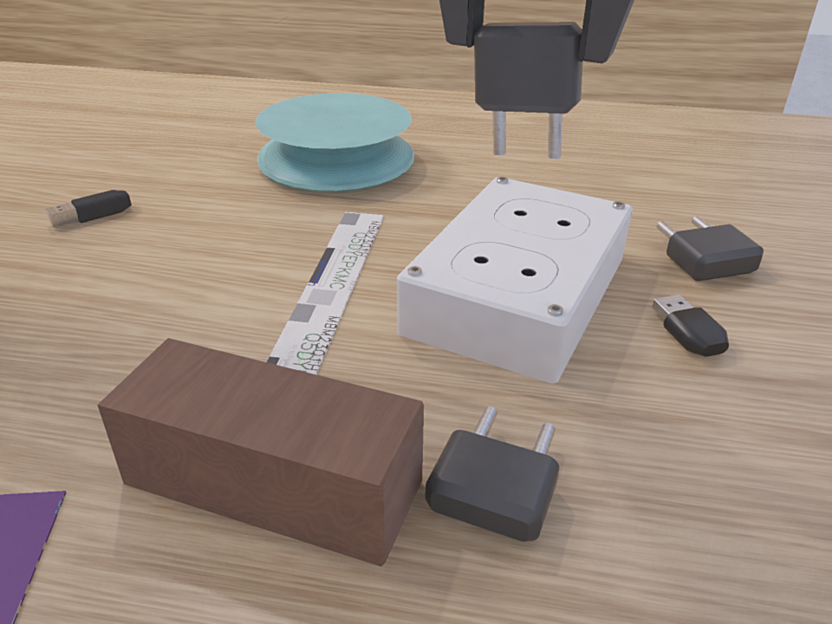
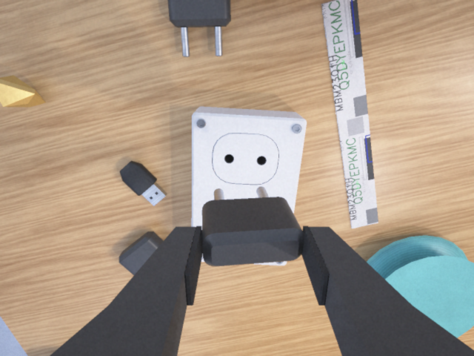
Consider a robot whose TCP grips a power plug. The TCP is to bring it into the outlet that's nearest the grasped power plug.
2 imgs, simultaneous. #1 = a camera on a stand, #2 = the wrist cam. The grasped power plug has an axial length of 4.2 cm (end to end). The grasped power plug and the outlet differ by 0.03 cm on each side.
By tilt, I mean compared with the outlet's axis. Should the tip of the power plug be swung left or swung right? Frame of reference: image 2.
It should be swung right.
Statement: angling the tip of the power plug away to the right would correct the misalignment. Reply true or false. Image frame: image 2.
true
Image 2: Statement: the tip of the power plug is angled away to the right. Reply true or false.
false
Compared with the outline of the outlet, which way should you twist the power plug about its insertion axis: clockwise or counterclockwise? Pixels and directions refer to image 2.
Twist it clockwise.
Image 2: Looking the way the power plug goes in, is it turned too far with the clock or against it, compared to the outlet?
Against it
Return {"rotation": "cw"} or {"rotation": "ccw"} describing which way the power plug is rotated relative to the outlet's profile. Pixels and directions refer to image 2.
{"rotation": "ccw"}
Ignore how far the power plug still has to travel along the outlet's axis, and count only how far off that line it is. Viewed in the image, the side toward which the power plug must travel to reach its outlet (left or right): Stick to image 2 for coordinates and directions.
Right
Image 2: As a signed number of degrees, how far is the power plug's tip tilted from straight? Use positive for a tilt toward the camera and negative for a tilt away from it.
+5°
